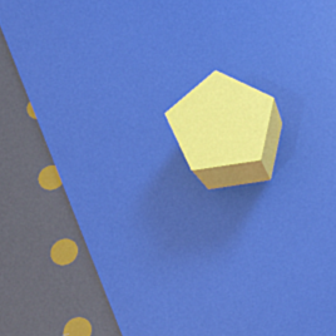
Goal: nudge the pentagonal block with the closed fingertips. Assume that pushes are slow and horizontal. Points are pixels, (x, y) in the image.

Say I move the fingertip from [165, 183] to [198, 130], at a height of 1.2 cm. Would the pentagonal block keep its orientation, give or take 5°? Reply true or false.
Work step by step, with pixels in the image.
In the image, it goes mostly up.
The center of mass is at [228, 133].
The push's line passes left of the center of mass.
Pushing up, left of the center of mass, turns it clockwise.
Answer: false
